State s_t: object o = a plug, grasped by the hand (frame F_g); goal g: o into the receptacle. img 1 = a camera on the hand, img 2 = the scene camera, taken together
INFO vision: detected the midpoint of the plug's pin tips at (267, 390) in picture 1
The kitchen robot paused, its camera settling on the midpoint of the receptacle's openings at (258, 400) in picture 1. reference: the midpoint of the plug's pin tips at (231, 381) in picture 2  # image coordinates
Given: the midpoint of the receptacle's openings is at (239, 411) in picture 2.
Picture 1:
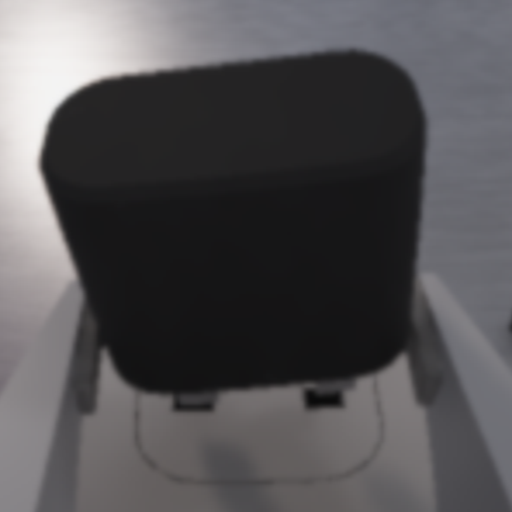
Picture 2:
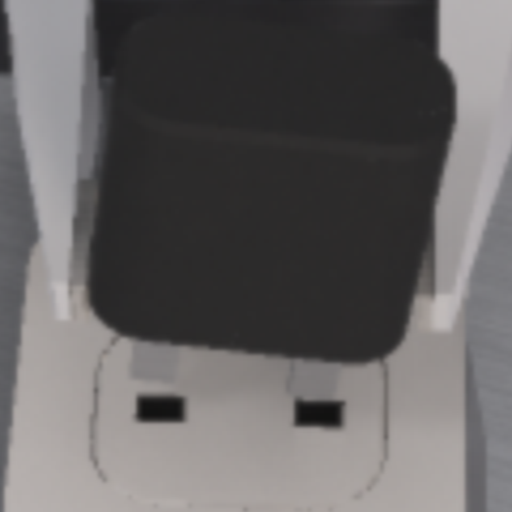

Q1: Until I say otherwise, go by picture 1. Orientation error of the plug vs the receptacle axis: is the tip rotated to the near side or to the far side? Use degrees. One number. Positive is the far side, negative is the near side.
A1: 4
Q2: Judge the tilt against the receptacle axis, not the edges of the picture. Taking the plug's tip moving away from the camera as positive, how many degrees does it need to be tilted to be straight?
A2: -4°
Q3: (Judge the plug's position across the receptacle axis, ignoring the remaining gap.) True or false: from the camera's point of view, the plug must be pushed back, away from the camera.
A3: True
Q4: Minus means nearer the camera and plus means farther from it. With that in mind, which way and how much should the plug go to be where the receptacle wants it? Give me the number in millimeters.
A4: +1.1 mm
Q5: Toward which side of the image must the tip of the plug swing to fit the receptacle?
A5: Left
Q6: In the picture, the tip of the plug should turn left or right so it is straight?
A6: left
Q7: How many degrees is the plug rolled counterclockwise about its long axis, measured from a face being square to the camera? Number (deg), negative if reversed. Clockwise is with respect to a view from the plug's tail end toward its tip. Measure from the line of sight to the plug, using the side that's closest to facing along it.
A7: -4
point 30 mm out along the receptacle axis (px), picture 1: (269, 290)
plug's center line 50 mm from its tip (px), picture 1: (237, 184)
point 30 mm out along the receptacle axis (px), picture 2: (235, 278)
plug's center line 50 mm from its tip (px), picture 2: (275, 138)
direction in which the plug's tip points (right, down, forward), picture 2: [-0.02, 0.67, 0.74]
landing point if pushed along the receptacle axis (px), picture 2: (232, 403)
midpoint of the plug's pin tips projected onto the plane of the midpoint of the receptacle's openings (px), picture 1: (265, 405)
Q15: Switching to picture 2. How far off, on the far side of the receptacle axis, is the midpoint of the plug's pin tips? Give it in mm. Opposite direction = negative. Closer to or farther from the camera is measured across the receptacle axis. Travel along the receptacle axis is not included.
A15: 1.3
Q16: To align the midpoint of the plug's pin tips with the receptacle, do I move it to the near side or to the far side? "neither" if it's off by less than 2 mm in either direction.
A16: neither
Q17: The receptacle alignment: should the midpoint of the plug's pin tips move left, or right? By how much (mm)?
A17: right, 1.0 mm
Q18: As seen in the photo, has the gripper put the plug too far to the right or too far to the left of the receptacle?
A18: It has put it too far to the left.
